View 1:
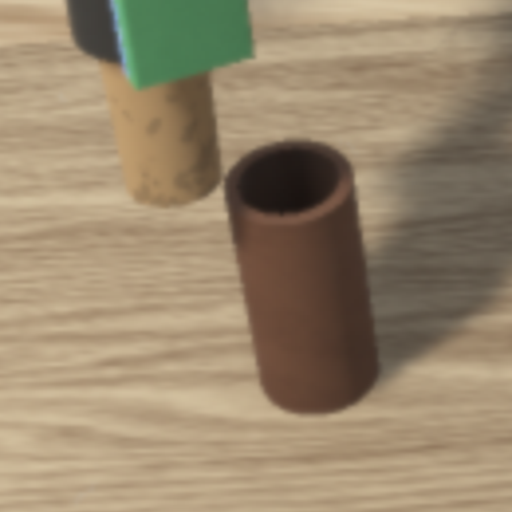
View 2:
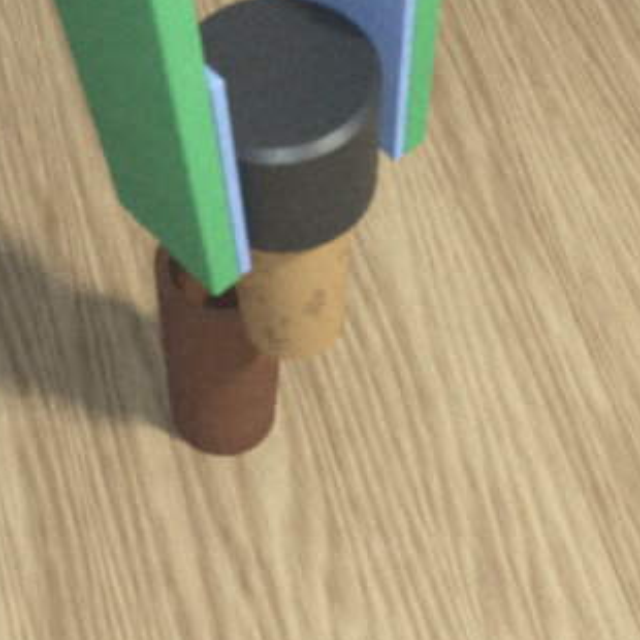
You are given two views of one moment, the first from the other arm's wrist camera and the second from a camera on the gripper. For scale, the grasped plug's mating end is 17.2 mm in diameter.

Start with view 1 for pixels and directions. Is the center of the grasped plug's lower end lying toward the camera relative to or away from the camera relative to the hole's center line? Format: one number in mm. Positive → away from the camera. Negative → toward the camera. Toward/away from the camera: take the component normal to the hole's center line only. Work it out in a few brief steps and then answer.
View 1: leading end at [174, 180], hole at [288, 181]
View 2: leading end at [294, 315], hole at [221, 265]
Let g be the gap along the axis, d the offset away from view 1's camera, and s the offset to the right in view 1
s ≈ -18.9 mm
In view 1 it looks 3.2 mm out along the axis: 0.77 g + 0.64 d + 0.02 s = 3.2
In view 2 it looks 11.3 mm across the axis (right is positive): -0.91 d - 0.42 s = 11.3
Solving: g = 7.7 mm, d = -3.7 mm
So: -3.7
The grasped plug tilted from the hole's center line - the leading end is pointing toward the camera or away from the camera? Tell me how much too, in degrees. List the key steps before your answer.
If it were straight, the grasped plug would be seen about 51° from end-on
It's seen about 57° from end-on
Its tail end leans 57 - 51 = 6° away from the camera, so its leading end points toward the camera
So: 6 deg toward
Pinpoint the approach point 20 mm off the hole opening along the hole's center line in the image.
[273, 90]
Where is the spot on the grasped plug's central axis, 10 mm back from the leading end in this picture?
[166, 130]
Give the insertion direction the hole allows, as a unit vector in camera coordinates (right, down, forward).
[0.05, 0.75, 0.66]
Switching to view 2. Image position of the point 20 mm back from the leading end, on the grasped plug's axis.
[287, 228]
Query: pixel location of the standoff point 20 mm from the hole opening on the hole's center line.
[220, 175]
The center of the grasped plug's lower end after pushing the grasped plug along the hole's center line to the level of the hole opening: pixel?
[291, 344]
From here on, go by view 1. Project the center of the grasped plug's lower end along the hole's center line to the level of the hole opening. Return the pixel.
[182, 215]
